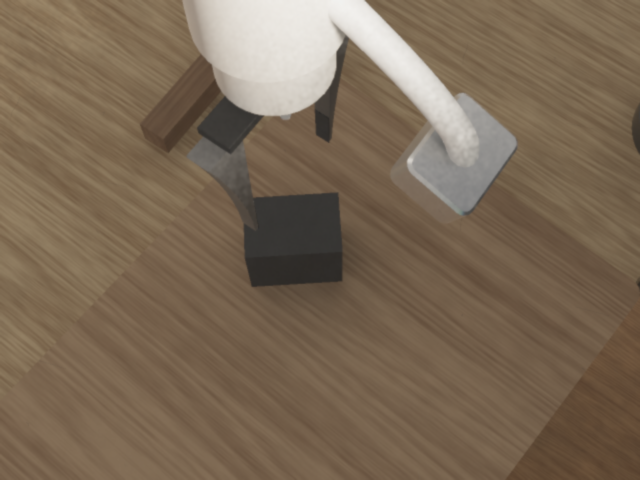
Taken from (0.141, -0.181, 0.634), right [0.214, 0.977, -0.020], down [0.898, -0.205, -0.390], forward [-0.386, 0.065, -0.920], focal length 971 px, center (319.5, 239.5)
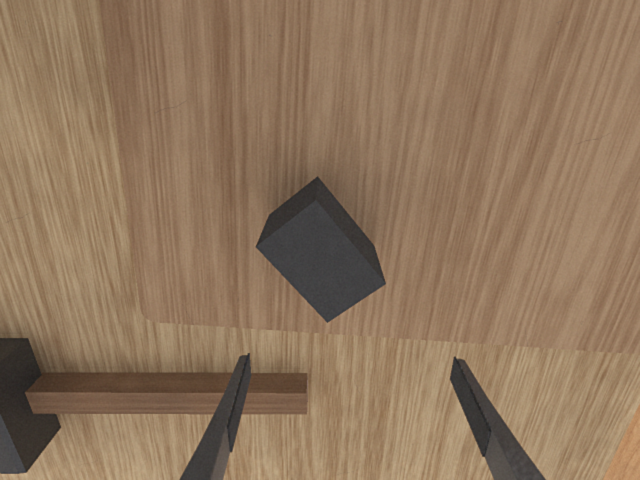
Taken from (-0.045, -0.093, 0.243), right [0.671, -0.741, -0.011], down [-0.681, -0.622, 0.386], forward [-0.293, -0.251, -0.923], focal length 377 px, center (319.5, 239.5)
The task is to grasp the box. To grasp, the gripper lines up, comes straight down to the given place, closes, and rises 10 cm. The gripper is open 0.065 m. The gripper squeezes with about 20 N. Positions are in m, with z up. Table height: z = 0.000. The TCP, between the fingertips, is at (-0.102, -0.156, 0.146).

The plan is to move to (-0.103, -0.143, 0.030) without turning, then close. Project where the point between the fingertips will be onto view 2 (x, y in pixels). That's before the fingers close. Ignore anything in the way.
(321, 219)

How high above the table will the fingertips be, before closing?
0.030 m

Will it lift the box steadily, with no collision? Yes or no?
No
